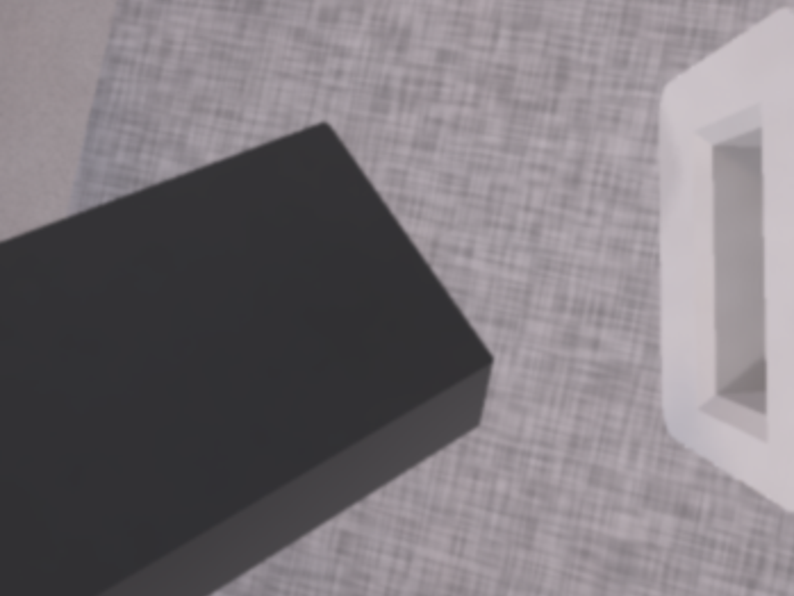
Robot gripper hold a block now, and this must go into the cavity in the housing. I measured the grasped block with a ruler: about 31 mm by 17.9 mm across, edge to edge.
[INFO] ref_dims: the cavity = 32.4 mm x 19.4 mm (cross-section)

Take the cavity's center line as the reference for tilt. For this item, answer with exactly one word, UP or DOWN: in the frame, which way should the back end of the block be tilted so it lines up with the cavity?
UP

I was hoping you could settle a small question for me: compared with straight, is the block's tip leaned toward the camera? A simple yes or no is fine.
No
